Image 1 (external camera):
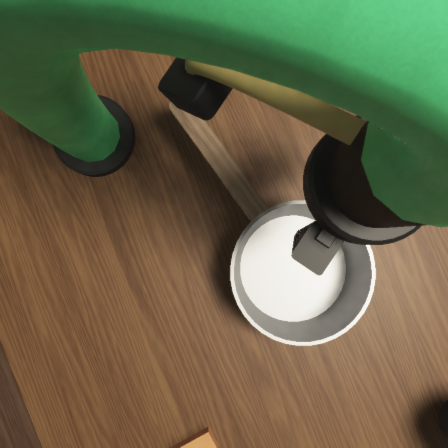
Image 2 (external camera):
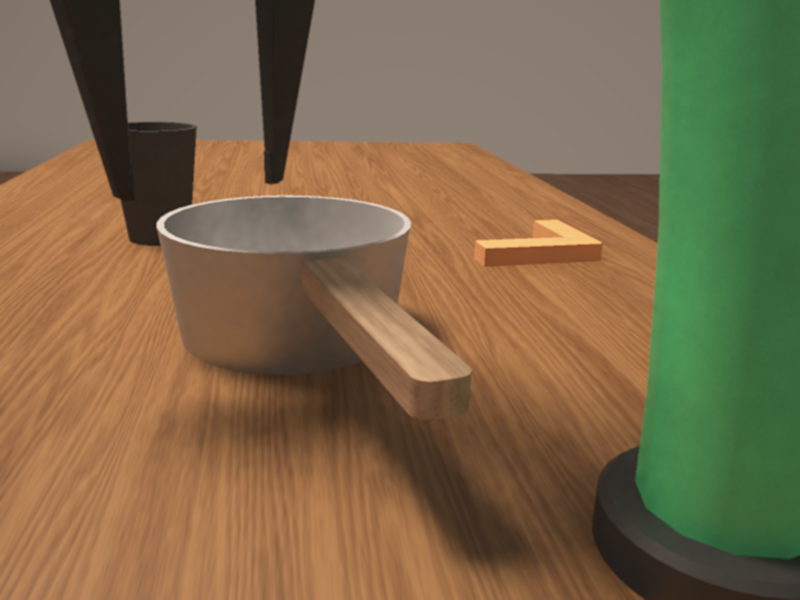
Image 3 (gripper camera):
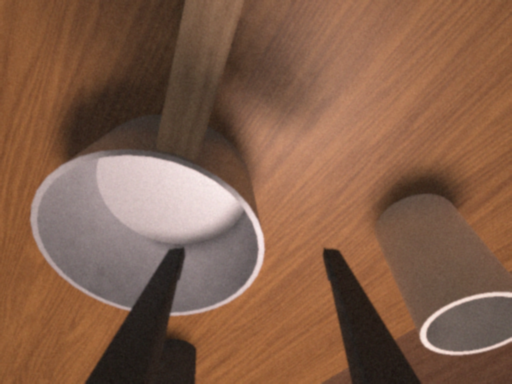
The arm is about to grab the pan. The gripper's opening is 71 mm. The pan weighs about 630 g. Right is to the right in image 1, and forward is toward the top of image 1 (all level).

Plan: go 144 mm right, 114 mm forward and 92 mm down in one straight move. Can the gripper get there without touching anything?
No.
